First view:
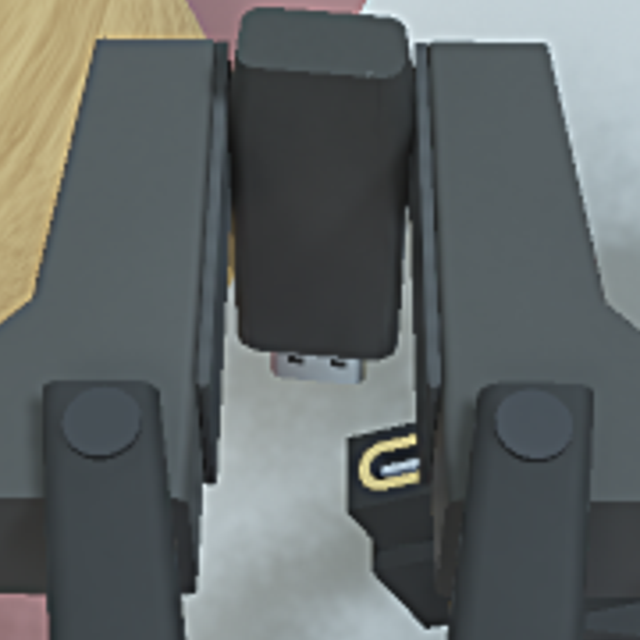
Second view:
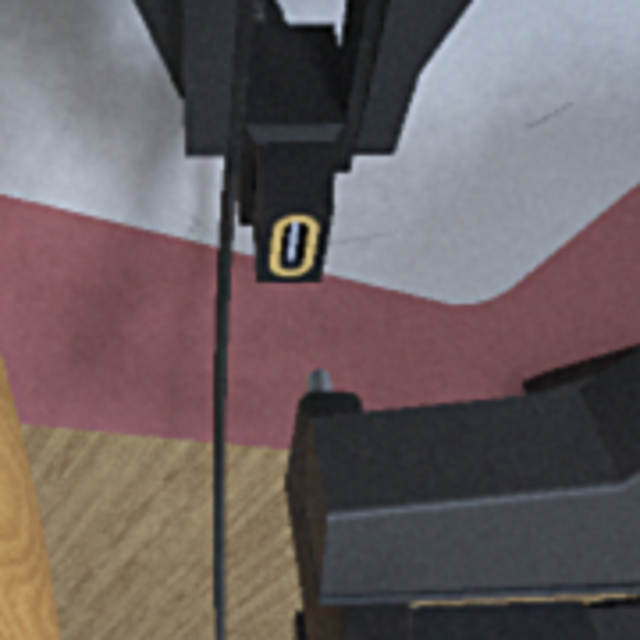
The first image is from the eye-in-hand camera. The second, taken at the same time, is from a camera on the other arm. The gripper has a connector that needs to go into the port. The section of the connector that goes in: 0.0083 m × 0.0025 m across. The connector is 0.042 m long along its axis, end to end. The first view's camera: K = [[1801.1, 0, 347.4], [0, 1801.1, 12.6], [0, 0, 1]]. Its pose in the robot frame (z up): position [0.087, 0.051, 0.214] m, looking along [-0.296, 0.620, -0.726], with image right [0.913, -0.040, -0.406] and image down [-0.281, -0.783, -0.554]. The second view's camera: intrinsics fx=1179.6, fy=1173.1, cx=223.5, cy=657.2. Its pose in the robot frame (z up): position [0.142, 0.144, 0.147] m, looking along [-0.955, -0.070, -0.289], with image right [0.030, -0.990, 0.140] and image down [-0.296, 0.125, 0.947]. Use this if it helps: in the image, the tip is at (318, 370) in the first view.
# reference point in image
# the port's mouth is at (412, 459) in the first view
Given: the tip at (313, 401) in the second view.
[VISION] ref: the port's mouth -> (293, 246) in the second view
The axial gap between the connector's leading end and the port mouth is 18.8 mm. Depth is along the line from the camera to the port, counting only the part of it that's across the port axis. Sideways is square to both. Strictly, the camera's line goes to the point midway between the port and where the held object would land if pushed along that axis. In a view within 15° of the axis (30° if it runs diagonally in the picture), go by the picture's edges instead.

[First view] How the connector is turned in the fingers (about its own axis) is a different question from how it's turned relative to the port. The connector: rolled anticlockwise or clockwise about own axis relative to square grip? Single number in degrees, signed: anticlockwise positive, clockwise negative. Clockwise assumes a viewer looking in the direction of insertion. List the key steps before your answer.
Across its tip, its midline runs from (270, 366) to (366, 374)
Square in the fingers, that would run from (270, 369) to (366, 370)
So it's rolled about 5° clockwise
Answer: -5
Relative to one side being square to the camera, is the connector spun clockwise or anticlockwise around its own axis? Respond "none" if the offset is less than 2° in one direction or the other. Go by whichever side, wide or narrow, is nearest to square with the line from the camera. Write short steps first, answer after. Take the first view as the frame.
Across its tip, its midline runs from (270, 366) to (366, 374)
Square to the camera, that would run from (270, 369) to (366, 370)
So it's rolled about 5° clockwise
Answer: clockwise
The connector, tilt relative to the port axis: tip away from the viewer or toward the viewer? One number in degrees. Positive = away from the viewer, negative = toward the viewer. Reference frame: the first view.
15
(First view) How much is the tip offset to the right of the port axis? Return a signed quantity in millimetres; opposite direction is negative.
-1.3
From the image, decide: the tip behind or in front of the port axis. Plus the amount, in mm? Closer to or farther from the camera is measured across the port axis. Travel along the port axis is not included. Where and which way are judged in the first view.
in front, 0.5 mm
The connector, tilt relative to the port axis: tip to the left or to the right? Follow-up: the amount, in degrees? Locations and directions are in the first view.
left, 20°
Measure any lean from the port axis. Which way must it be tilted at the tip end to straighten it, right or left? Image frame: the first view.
right
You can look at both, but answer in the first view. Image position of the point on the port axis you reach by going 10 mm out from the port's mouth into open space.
(368, 406)
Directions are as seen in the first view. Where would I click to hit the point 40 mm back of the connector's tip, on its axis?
(321, 59)
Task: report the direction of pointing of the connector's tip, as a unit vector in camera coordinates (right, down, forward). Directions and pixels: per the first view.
[-0.02, 0.68, 0.73]
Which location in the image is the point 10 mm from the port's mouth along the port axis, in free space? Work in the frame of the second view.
(299, 325)
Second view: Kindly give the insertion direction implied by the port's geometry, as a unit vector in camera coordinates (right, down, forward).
[-0.04, -0.96, 0.29]
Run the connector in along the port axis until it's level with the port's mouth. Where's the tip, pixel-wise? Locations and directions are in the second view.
(302, 250)
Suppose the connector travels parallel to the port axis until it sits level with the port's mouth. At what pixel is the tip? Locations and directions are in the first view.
(404, 471)
